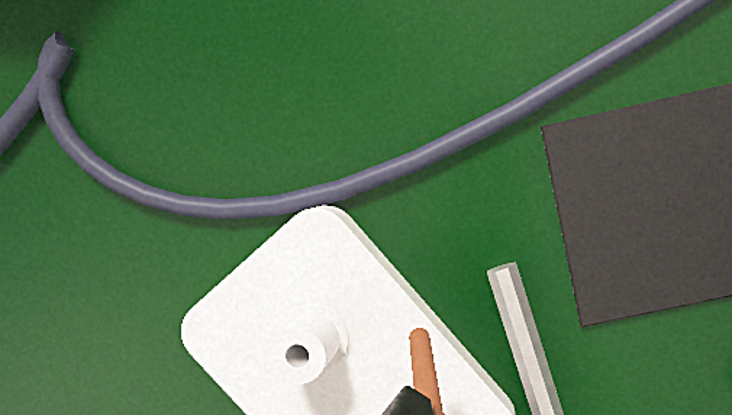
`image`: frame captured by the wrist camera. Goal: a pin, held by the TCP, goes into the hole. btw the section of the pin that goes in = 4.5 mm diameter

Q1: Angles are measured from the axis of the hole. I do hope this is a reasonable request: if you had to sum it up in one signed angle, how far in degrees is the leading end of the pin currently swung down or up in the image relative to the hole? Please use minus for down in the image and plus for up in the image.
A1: +5°
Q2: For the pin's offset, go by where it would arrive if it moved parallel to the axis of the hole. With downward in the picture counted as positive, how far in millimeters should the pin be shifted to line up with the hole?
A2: +7.7 mm
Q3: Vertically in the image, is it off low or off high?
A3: High
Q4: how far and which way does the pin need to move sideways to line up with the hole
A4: 29.8 mm left
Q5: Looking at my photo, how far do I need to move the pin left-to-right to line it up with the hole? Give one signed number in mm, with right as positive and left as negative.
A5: -29.8 mm
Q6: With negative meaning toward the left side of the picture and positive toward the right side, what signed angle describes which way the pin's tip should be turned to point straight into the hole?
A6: +8°
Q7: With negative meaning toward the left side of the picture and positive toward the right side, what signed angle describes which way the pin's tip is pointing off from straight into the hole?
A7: -8°
